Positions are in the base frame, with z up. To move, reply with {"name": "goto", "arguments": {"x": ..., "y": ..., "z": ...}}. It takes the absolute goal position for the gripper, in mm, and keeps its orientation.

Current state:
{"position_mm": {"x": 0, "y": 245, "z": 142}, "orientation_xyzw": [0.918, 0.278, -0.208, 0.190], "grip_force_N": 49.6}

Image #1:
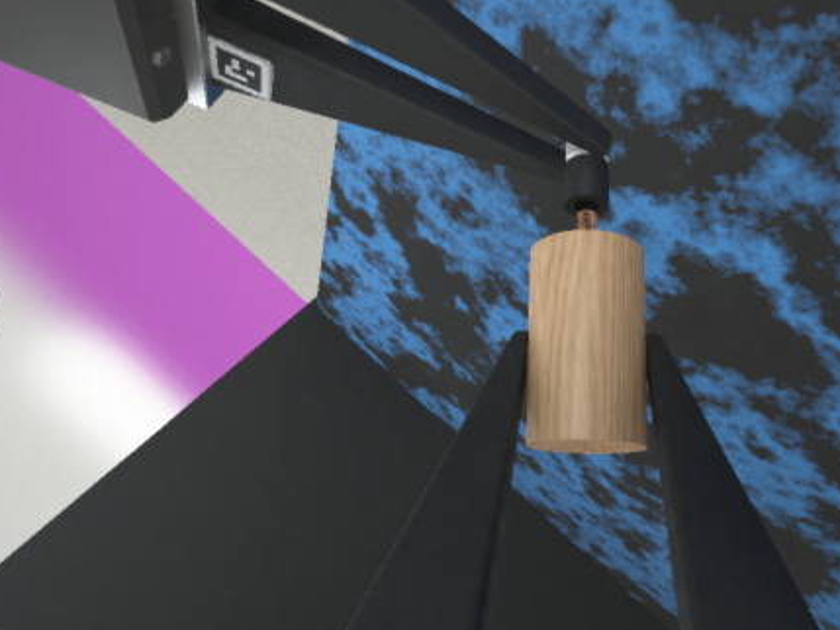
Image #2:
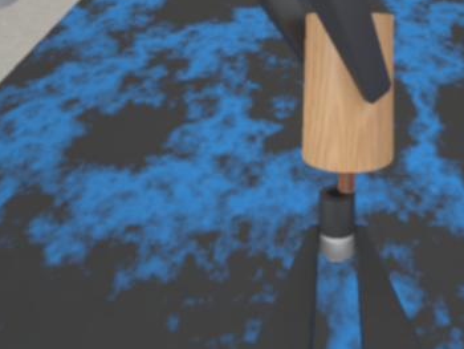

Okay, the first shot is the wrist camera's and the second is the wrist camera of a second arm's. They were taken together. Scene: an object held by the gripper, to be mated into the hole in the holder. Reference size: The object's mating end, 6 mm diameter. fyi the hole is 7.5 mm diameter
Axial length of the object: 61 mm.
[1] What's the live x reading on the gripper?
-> 0

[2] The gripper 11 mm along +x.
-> {"name": "goto", "arguments": {"x": 11, "y": 245, "z": 142}}
